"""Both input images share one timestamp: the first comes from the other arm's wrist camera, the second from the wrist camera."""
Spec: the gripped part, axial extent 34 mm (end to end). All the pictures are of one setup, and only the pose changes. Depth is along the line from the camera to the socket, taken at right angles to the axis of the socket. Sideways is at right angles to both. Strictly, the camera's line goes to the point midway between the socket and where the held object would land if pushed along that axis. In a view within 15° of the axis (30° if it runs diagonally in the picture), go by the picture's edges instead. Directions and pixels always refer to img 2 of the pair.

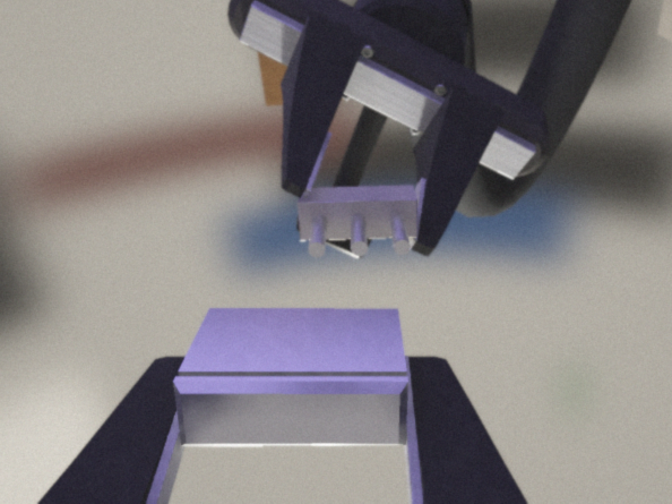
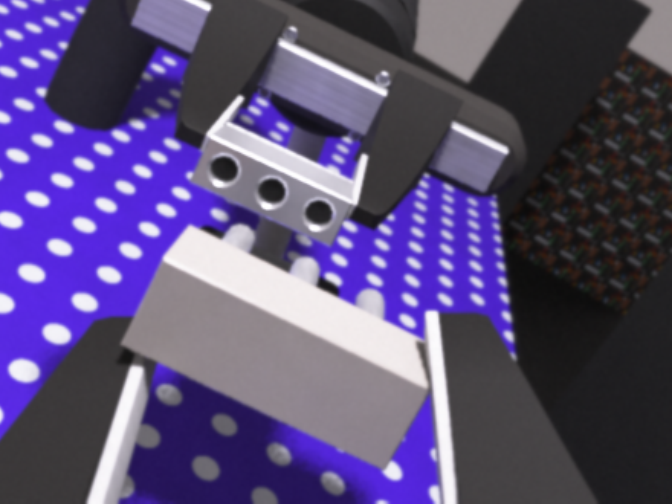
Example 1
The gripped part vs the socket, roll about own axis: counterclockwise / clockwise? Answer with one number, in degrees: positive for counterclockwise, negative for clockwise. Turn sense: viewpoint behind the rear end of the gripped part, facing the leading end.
-2
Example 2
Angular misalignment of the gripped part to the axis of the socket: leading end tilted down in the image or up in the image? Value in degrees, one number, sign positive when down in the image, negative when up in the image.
-3
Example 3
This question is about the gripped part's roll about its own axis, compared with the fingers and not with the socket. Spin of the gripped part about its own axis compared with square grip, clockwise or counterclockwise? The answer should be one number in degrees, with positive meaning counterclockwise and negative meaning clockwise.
-28
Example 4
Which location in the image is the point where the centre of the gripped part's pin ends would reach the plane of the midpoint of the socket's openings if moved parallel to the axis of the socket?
[320, 200]

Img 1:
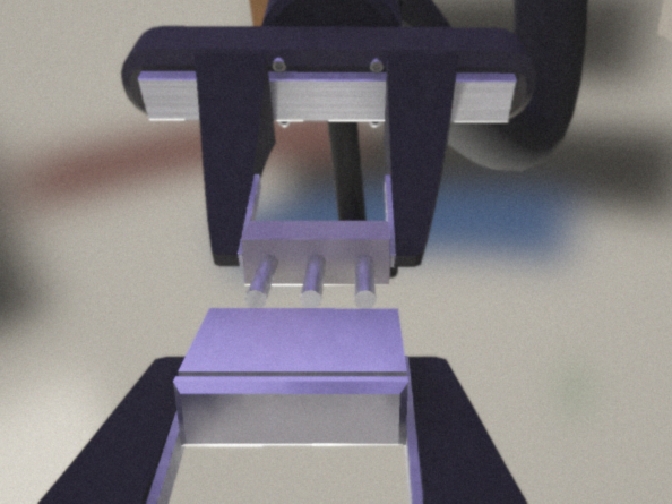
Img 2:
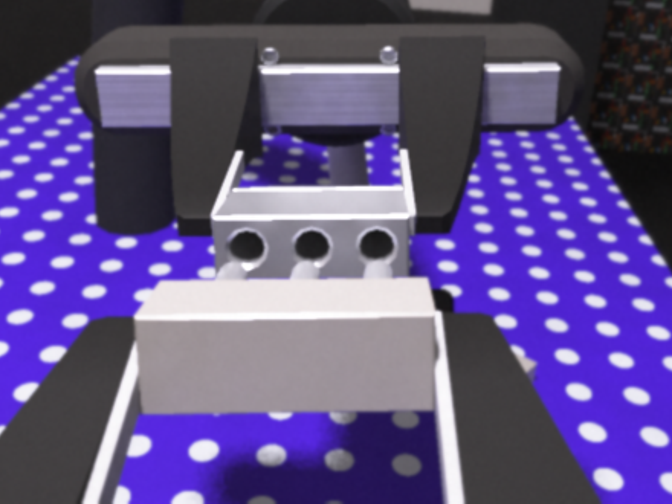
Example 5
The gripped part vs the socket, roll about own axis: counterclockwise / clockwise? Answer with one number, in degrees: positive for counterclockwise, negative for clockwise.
0
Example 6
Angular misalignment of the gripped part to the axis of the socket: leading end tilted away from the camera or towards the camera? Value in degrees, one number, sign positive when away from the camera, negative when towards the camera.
0
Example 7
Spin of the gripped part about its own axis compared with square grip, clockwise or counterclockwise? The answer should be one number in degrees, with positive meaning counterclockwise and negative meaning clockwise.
0
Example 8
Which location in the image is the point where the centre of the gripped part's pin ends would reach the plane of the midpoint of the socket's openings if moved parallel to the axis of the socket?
[311, 248]

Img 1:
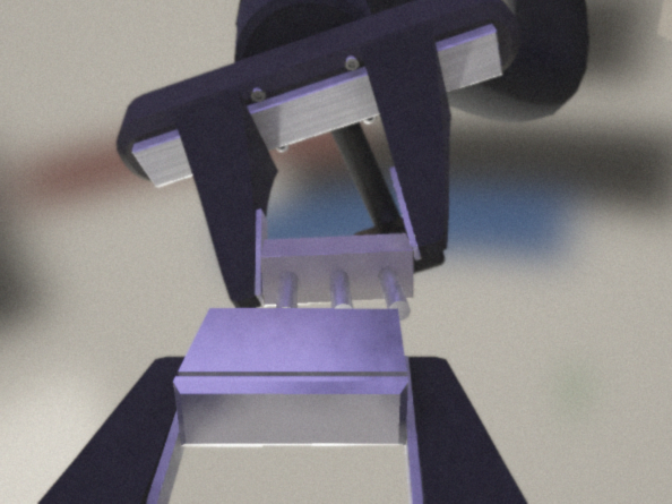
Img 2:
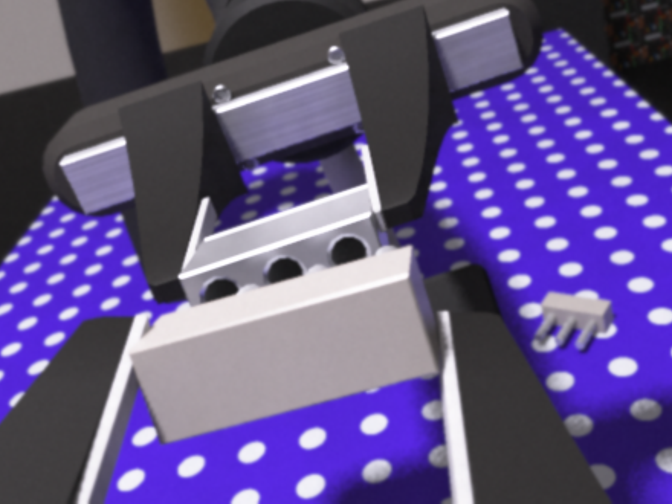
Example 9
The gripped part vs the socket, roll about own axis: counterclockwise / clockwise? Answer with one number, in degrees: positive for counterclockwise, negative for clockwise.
-1
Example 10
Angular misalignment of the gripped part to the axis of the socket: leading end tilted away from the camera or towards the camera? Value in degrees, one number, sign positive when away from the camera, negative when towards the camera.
+1
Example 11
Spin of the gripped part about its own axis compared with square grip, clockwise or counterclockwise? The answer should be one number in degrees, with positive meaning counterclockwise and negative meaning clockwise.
+17
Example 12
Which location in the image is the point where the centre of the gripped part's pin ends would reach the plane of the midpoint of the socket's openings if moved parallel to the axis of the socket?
[322, 261]

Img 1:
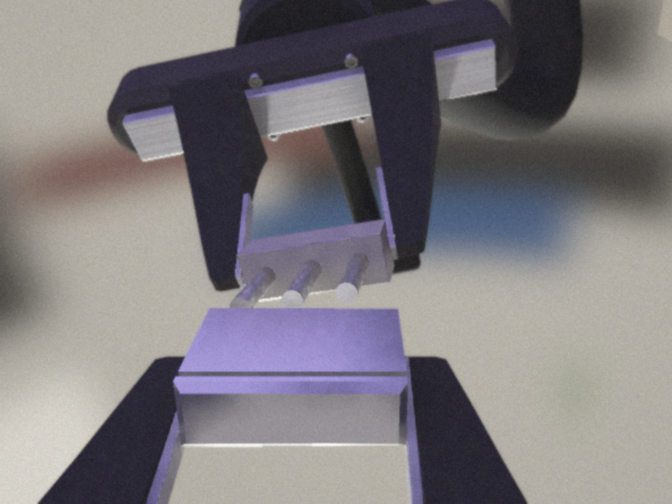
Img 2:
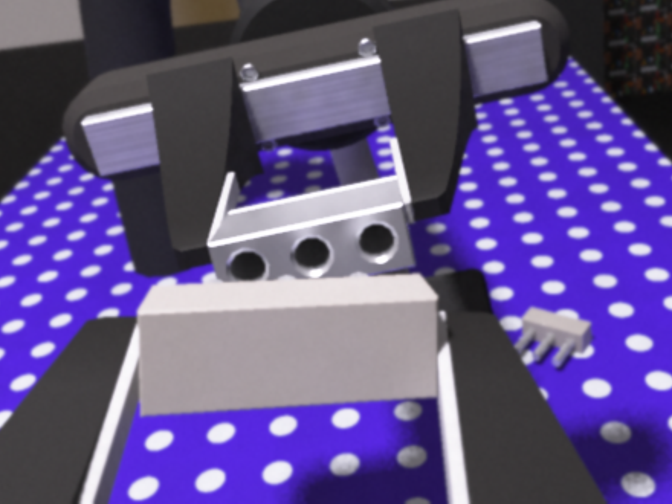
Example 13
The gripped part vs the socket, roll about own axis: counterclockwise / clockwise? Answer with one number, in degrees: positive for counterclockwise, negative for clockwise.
-12
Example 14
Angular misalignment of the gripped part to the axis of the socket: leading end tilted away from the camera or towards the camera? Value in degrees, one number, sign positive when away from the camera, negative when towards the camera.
+7
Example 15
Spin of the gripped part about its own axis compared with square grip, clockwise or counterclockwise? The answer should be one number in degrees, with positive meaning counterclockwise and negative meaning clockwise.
0
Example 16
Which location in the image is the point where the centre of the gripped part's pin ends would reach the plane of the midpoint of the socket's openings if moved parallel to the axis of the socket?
[293, 265]

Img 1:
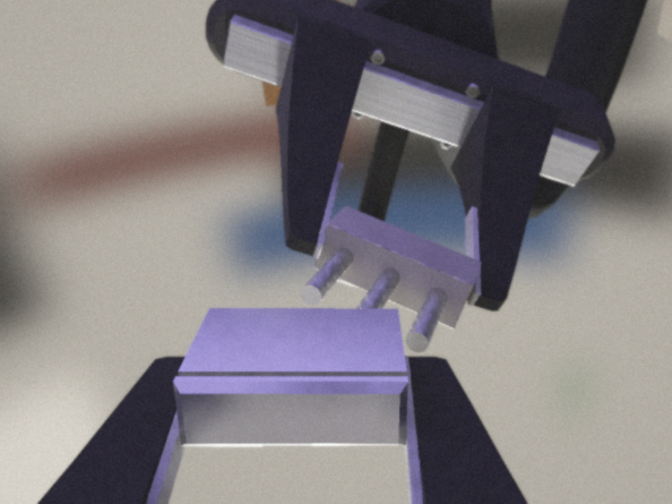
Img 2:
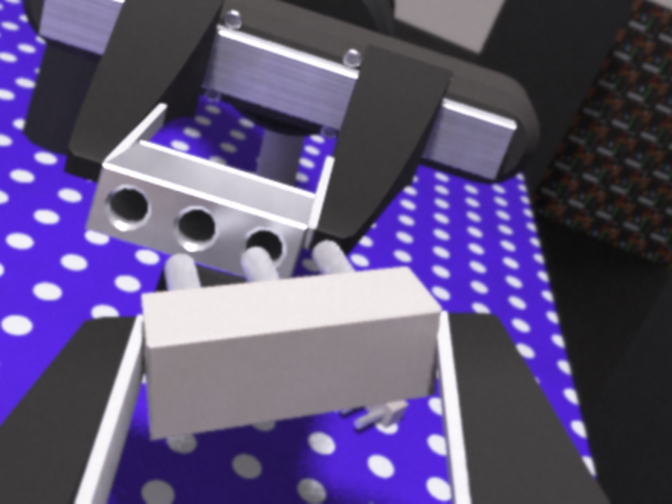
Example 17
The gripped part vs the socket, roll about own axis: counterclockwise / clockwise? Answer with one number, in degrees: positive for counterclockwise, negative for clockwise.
+17
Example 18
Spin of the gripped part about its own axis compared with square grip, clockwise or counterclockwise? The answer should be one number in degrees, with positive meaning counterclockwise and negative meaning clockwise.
-3
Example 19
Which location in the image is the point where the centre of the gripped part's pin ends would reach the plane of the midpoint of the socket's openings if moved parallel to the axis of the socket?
[260, 248]

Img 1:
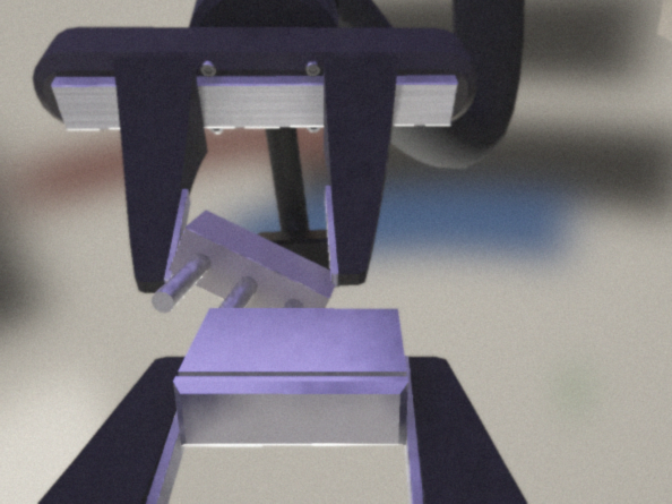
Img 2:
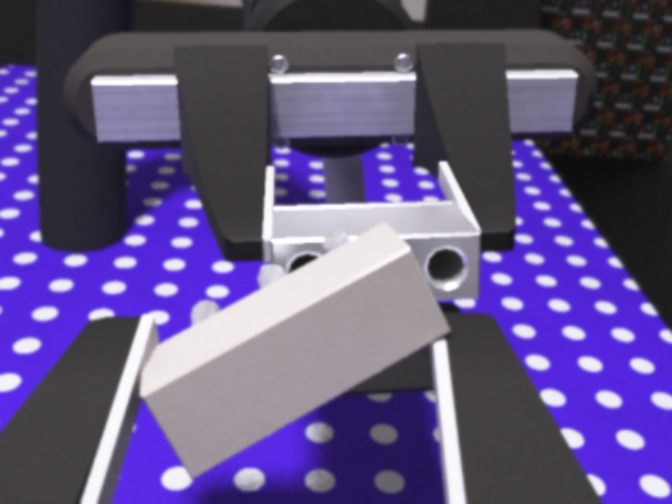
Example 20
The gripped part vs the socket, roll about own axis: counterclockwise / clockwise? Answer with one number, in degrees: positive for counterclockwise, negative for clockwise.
+25
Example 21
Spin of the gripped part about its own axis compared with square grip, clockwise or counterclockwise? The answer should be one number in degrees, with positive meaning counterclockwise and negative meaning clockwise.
+25
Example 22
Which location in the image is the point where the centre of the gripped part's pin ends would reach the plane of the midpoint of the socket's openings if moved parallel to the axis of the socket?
[272, 272]
